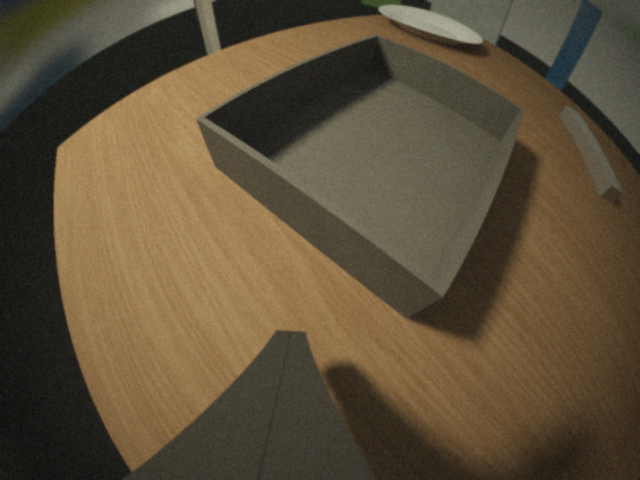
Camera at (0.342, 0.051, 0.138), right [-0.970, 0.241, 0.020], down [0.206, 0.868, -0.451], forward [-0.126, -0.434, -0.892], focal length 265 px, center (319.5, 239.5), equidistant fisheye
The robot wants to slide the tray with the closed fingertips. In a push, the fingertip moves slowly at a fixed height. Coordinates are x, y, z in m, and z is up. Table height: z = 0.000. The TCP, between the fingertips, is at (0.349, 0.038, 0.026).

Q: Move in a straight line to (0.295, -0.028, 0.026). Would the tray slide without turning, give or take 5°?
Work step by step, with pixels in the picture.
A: The push goes from (291, 339) to (364, 189).
In the picture, it goes mostly up.
The center of mass is at (389, 131). Projected to the push's height, it's at (393, 119).
The push's line passes through the center of mass.
Pushing up, through the center of mass, slides it with almost no turn.
Answer: Yes.

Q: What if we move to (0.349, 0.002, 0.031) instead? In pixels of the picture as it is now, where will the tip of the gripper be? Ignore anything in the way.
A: (273, 256)

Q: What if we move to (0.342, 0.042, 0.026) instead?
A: (309, 344)
